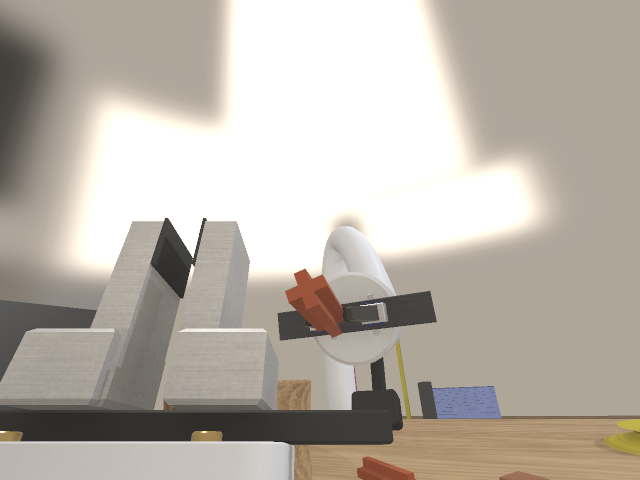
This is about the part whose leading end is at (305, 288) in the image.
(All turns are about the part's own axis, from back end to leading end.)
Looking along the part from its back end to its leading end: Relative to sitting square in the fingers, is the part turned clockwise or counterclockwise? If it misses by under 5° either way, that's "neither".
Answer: clockwise
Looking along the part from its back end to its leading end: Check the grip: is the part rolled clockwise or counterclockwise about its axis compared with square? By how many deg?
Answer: clockwise, 18°
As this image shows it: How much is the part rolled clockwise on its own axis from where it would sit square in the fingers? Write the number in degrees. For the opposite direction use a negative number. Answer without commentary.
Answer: -18
